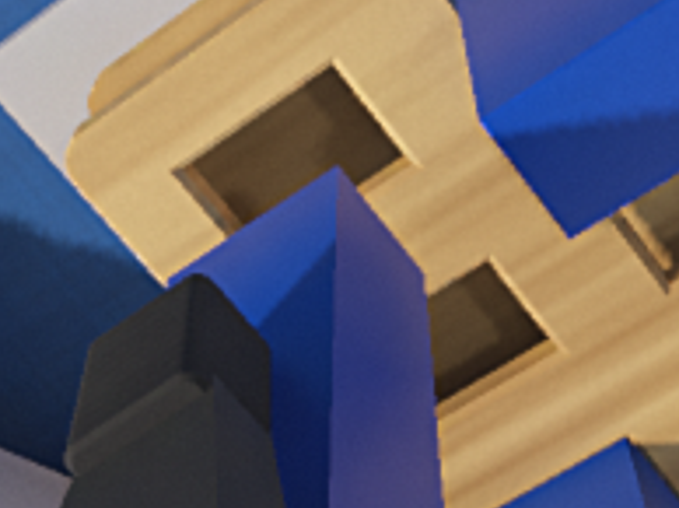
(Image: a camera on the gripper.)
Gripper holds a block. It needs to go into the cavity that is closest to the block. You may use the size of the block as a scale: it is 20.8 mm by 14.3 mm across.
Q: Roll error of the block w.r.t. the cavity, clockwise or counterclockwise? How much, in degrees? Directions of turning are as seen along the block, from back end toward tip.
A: 0°
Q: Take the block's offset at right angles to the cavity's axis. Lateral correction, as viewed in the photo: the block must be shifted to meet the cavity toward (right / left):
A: Left
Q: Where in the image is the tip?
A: (295, 273)
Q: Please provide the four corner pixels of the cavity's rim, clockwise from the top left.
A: (180, 172), (333, 66), (412, 167), (261, 266)
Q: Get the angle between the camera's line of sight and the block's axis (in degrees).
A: 29
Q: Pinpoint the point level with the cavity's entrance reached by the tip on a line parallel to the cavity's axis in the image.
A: (303, 165)
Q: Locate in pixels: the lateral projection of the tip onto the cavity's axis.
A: (286, 278)
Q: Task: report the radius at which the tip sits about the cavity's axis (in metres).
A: 0.0010
